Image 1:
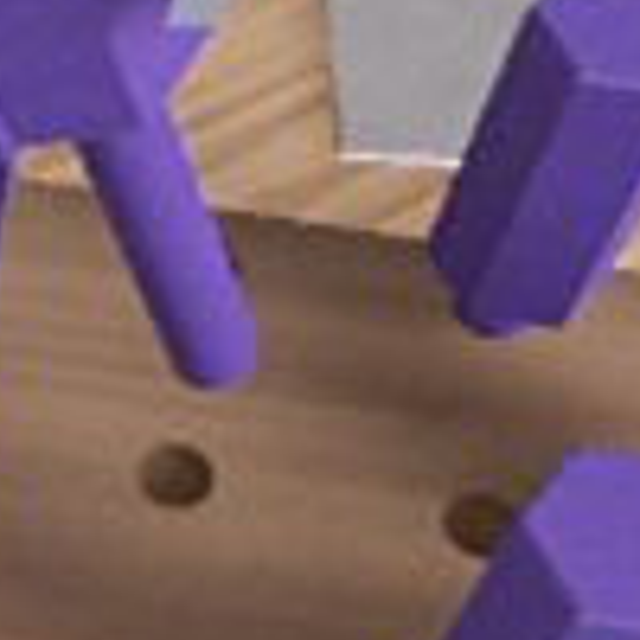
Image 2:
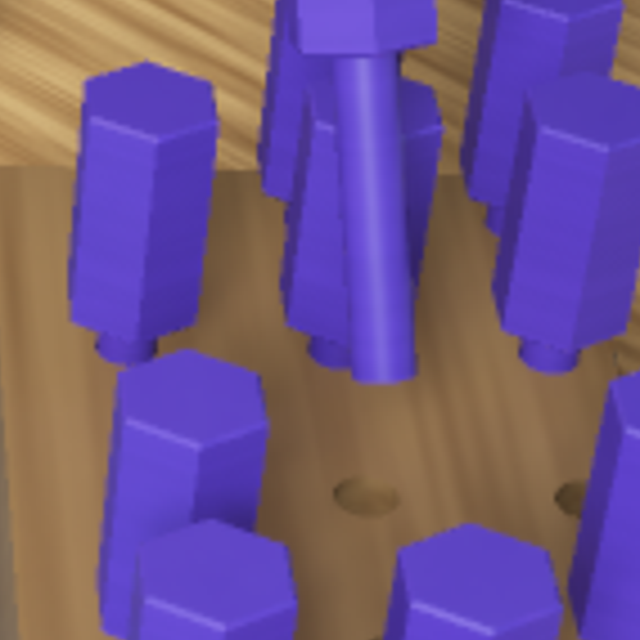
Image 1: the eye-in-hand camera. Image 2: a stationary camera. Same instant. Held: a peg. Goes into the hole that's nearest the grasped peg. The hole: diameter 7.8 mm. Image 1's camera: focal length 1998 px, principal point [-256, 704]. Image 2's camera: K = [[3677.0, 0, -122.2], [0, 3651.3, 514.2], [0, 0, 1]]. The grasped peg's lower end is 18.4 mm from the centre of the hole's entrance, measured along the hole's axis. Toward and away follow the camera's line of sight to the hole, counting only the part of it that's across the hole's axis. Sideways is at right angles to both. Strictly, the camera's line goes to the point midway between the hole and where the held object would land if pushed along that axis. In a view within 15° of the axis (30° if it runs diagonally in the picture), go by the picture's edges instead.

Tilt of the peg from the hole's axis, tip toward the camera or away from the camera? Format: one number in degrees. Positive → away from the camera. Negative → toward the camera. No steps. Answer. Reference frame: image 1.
11
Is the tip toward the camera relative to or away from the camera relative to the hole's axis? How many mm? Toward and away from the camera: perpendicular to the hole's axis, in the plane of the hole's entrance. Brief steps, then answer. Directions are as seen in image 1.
Image 1: tip at [213, 353], hole at [174, 475]
Image 2: tip at [384, 375], hole at [366, 496]
Let g be the gap along the axis, d the offset away from image 1's camera, and s the offset to the right in image 1
s ≈ 0.0 mm
In image 1 it looks 11.0 mm out along the axis: 0.61 g + 0.8 d = 11.0
In image 2 it looks -0.1 mm across the axis (right is positive): 1.0 d + 0.07 s = -0.1
Solving: g = 18.2 mm, d = -0.1 mm
=> Toward, 0.1 mm
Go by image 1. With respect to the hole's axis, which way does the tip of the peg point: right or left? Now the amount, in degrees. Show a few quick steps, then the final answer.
Tip at [213, 353]
30 mm back along its center line: [125, 136]
If it were straight, that would be at [296, 96]
The difference has a component of 150.5 px left
At about 13.46 px/mm, that's 150.5 / 13.46 = 11.2 mm
Its tail end leans asin(11.2 / 30) = 22° that way, so its tip points right
=> Right, 22 deg
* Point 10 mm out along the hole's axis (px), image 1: [195, 411]
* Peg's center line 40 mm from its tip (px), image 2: [362, 37]
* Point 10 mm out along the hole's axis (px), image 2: [376, 431]
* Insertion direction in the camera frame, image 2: [-0.04, 0.77, 0.63]
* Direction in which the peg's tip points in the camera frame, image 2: [0.10, 0.96, 0.28]
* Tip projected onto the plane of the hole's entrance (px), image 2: [365, 496]
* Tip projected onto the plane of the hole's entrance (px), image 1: [174, 475]
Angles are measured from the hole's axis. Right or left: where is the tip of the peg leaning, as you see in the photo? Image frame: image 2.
right
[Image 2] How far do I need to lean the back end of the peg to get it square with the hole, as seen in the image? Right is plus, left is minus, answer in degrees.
12°
